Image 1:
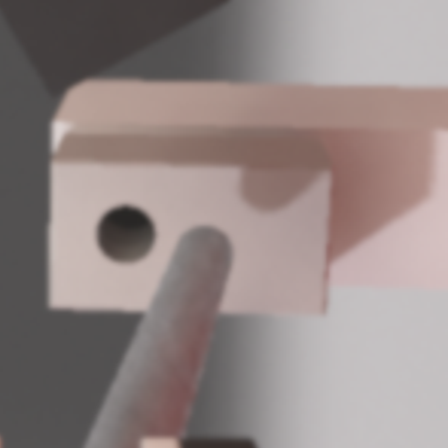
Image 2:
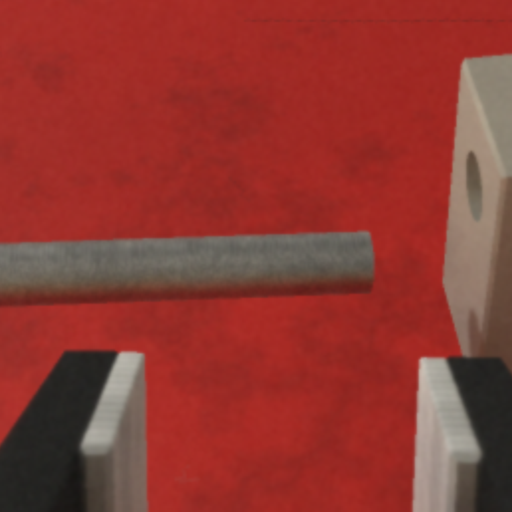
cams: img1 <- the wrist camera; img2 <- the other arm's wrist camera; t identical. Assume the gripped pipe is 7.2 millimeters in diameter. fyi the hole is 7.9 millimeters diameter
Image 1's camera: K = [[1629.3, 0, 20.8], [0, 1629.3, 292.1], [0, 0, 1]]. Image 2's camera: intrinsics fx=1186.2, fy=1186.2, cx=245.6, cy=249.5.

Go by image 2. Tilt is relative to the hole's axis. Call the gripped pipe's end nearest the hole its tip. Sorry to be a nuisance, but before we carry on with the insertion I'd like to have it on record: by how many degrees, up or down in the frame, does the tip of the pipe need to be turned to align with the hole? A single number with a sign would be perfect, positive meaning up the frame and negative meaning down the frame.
+4°
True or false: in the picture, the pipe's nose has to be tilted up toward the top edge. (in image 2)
True
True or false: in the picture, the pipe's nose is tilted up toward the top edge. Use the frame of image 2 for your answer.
False
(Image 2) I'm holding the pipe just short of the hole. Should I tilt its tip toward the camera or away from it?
Toward the camera.
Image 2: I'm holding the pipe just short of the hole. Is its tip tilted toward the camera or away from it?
Away from the camera.
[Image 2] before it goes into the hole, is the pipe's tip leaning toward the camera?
no
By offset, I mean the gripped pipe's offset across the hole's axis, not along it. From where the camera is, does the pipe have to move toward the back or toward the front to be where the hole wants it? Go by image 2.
front
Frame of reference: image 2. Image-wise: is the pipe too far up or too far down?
Too far down
